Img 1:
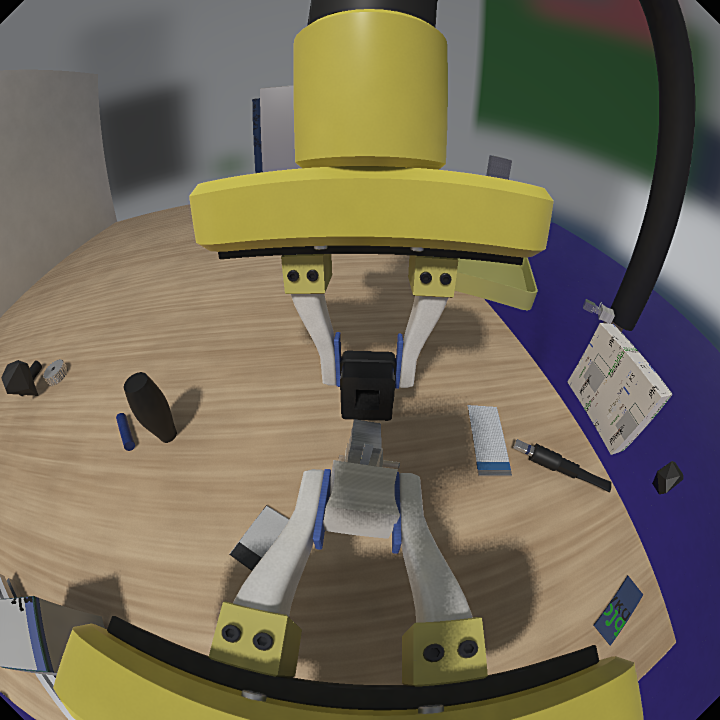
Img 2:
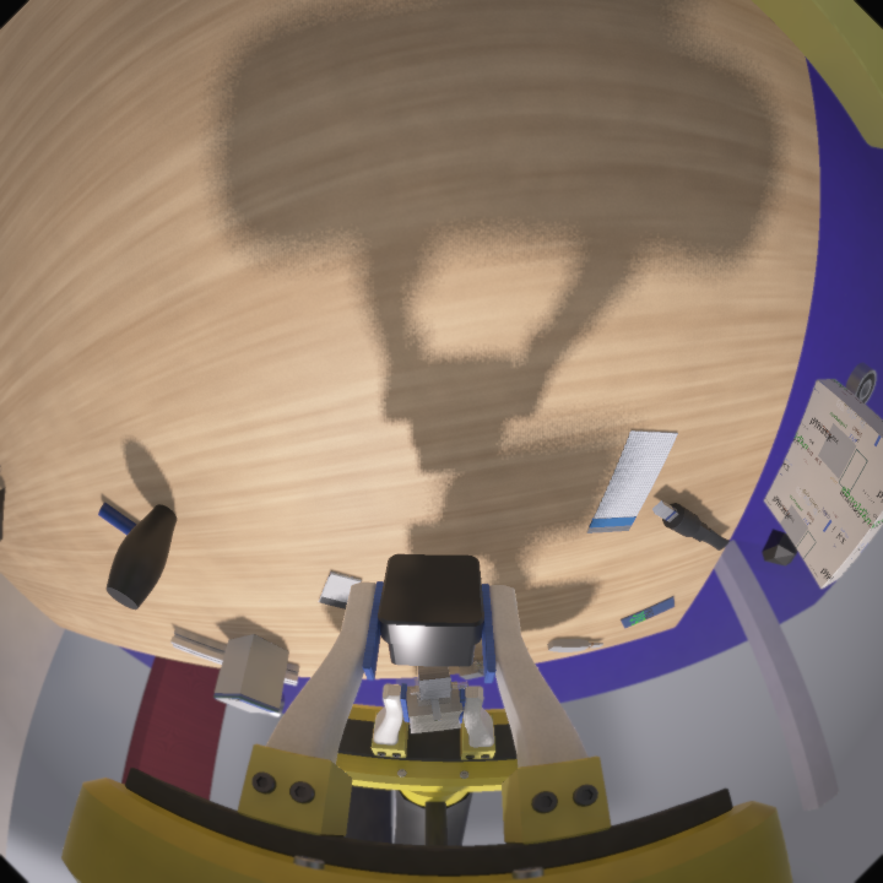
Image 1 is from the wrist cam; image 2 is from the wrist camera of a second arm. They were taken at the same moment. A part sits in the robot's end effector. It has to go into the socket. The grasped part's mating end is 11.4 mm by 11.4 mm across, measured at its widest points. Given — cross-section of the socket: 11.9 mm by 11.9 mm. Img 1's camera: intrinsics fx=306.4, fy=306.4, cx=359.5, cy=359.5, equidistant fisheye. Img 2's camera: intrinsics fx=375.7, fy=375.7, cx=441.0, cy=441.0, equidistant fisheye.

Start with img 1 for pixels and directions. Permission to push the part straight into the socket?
No. Twist the part 9 deg counterclockwise, as seen from its tail end. Then push it straight in.

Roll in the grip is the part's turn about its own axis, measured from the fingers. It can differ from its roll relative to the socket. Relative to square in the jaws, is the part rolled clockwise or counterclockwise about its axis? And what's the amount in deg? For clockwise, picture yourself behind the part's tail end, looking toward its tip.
Clockwise, 9 deg
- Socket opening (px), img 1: (366, 400)
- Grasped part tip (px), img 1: (365, 430)
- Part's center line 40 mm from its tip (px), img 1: (360, 509)
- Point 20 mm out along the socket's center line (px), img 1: (365, 428)
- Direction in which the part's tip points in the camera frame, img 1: [0.05, -0.47, 0.88]
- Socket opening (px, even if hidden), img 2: (432, 634)
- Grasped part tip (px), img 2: (433, 667)
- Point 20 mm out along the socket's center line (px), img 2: (433, 665)
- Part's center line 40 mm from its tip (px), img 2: (433, 712)
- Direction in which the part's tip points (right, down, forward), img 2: [0.01, -0.92, -0.39]
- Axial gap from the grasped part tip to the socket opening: 21.6 mm
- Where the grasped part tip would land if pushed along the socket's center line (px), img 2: (432, 634)
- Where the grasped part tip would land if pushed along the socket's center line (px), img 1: (366, 400)

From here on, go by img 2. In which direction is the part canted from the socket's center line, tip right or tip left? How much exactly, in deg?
0 deg
